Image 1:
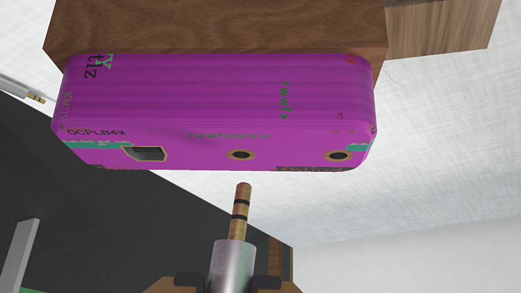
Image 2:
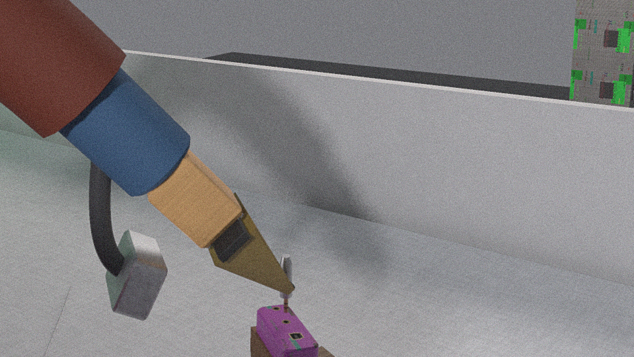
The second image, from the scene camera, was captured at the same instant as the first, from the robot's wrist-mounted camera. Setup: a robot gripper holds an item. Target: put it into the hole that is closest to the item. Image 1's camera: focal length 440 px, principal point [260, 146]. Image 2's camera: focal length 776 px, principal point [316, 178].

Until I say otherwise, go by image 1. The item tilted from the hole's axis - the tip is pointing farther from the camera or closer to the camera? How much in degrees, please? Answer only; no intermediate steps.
4 deg farther
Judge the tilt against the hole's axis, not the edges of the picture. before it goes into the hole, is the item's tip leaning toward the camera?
no
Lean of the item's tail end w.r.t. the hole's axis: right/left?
left
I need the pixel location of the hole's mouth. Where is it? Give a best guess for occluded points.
[241, 154]
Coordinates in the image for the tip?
[244, 184]
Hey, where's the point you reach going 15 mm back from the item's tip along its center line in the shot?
[234, 250]
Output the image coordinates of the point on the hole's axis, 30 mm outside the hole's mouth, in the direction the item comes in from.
[233, 290]
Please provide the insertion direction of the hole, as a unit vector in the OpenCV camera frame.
[0.03, -0.91, 0.41]
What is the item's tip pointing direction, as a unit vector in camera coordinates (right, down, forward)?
[0.12, -0.87, 0.47]
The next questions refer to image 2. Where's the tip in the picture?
[285, 312]
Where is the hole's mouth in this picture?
[286, 321]
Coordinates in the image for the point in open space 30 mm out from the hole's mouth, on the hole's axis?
[287, 284]
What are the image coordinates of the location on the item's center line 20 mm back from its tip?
[285, 288]
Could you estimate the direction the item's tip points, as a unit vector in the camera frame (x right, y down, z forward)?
[-0.01, 0.92, 0.39]
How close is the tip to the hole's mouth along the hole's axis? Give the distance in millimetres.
7 mm
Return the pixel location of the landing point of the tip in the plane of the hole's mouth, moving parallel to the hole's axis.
[285, 321]
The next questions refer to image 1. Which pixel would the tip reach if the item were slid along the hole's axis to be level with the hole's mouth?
[246, 154]
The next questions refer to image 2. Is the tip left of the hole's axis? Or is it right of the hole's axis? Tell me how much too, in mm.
0 mm
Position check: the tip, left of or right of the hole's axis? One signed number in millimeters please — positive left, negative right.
0
